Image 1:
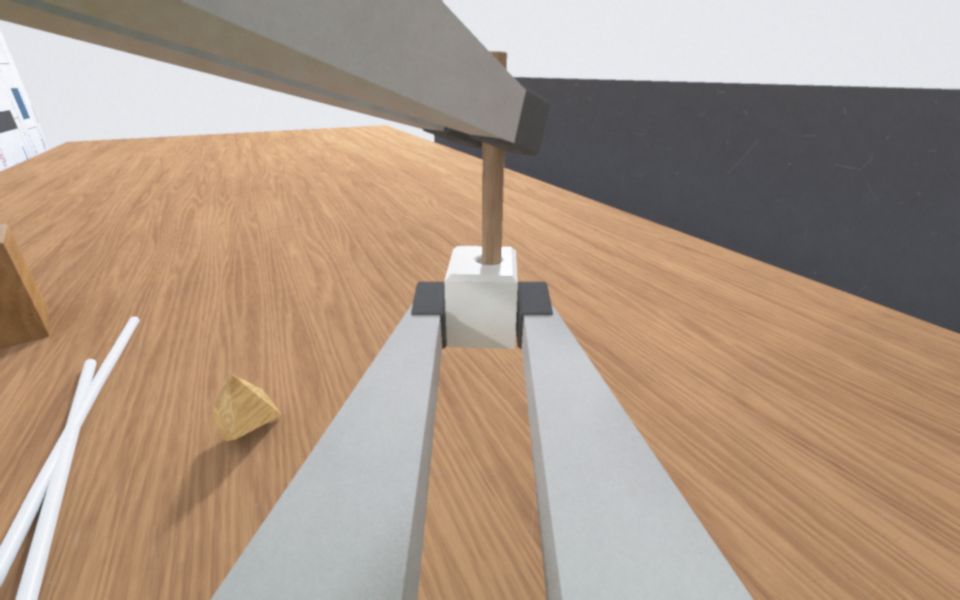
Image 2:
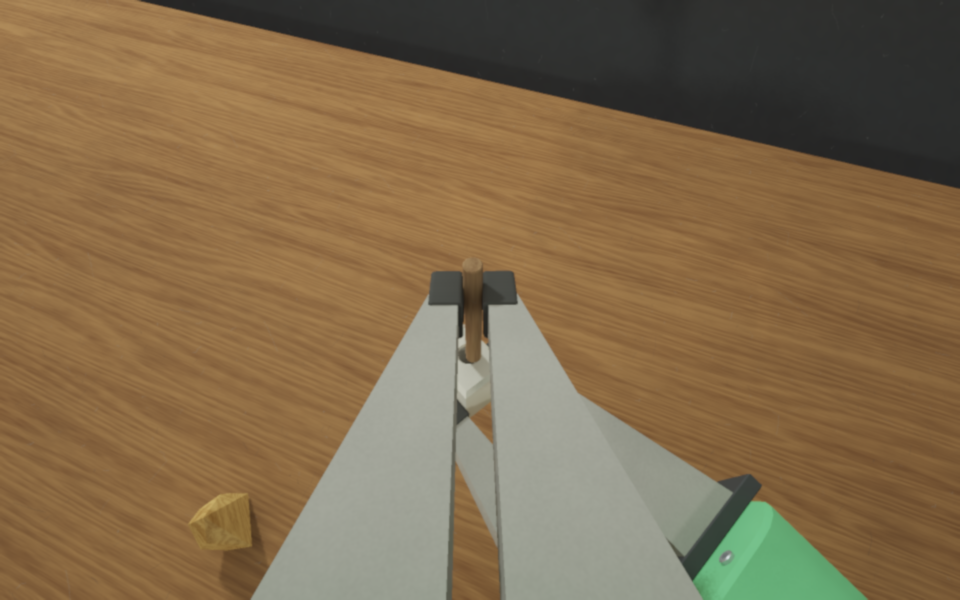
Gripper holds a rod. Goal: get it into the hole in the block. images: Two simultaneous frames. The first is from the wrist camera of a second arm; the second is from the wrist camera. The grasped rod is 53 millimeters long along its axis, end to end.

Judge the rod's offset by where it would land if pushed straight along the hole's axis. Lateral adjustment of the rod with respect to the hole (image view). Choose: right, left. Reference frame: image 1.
Left

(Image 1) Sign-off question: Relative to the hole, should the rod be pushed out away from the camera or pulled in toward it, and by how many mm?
Out away from the camera, 1.9 mm

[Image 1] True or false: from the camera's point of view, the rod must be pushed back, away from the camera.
True
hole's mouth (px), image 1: (488, 259)
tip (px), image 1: (491, 261)
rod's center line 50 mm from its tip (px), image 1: (495, 64)
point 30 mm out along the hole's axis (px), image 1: (490, 151)
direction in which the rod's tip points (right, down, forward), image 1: [-0.01, 0.89, 0.46]
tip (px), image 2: (473, 356)
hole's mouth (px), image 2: (468, 354)
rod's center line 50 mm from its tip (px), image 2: (472, 270)
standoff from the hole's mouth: 0.1 mm
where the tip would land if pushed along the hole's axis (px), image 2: (473, 356)
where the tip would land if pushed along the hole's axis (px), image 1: (491, 261)
